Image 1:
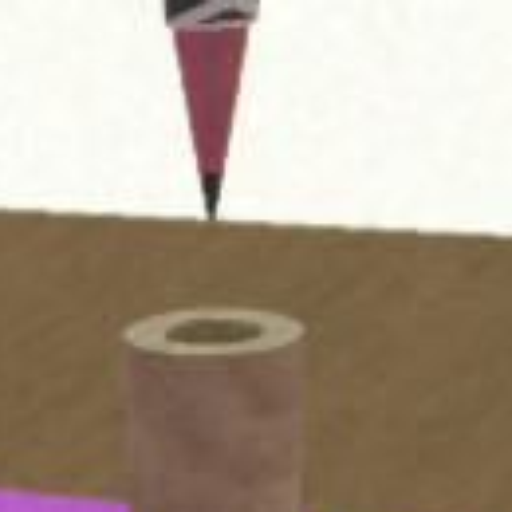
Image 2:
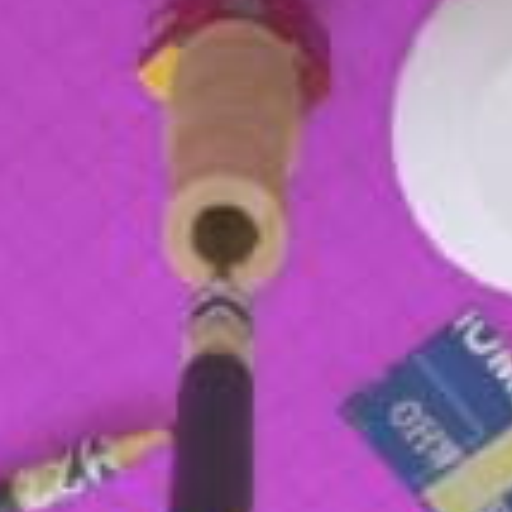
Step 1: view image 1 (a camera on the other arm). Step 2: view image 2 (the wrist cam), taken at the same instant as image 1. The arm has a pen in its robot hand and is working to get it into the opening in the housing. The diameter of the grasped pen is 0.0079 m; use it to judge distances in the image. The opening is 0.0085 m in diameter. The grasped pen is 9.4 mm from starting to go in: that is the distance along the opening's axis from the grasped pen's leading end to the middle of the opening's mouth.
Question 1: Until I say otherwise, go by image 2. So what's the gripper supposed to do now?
It's lined up and straight, so guide it straight in.
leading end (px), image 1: (211, 217)
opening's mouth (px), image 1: (213, 331)
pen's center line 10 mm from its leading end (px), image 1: (211, 89)
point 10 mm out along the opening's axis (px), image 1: (213, 210)
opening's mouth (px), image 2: (224, 236)
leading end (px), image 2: (223, 264)
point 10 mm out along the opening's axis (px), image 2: (222, 264)
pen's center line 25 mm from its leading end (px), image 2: (218, 344)
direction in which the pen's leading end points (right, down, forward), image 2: [0.00, -0.47, 0.88]
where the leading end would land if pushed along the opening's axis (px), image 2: (224, 238)
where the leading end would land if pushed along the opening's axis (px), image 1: (211, 330)
